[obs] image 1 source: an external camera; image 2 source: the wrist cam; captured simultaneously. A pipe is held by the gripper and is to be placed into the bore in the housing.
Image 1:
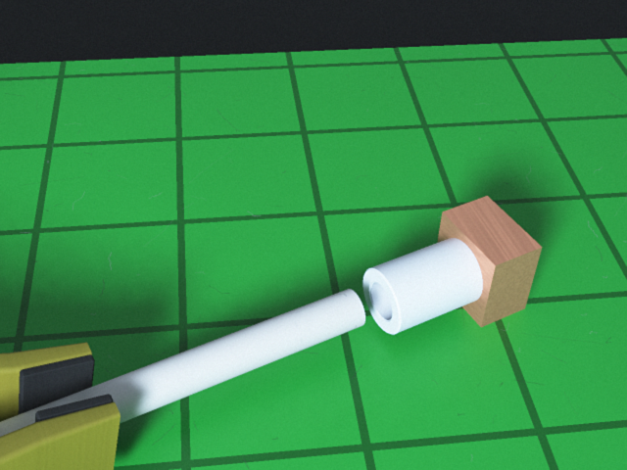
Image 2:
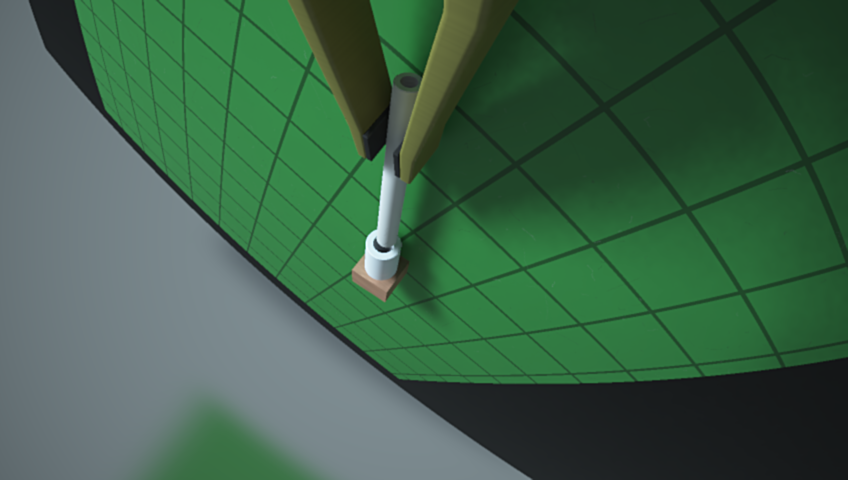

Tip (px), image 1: (355, 307)
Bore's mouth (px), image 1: (380, 301)
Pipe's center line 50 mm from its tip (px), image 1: (181, 375)
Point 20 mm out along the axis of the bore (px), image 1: (315, 327)
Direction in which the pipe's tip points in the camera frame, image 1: [0.88, -0.31, 0.37]
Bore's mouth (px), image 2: (383, 243)
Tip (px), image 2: (386, 238)
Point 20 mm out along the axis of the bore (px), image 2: (386, 224)
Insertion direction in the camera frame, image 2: [-0.13, 0.50, 0.86]
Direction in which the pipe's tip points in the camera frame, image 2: [-0.13, 0.50, 0.86]
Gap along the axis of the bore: 7.2 mm
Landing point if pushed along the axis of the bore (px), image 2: (385, 245)
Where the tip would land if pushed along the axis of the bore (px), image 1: (377, 298)
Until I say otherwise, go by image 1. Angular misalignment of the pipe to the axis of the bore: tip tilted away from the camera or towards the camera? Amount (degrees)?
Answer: 0°
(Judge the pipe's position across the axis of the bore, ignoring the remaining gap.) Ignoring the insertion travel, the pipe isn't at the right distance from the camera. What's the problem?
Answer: It's too far from the camera.
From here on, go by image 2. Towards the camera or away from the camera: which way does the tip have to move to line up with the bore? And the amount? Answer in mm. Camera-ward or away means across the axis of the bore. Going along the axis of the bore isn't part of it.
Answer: Away, 0.7 mm
